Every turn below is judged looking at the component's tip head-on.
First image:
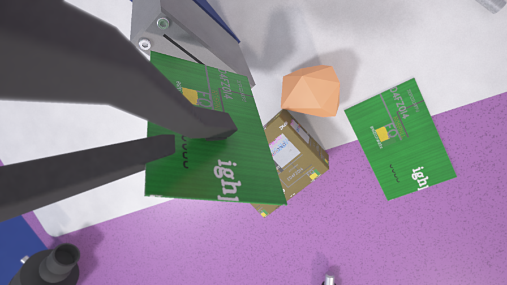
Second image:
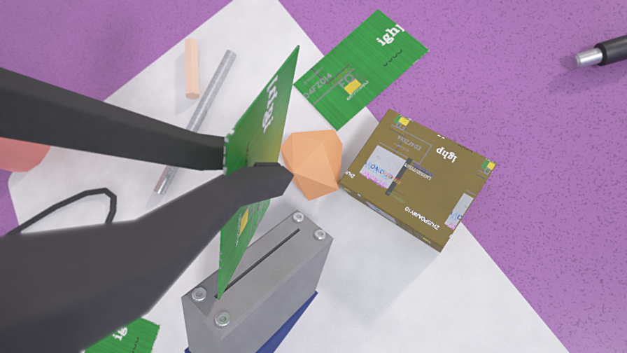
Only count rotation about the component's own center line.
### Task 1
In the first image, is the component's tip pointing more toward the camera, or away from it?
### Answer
Away

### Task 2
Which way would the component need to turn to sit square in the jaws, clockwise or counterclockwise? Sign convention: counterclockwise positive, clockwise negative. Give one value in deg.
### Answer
24

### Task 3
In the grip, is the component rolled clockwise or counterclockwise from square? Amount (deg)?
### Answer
24 deg clockwise
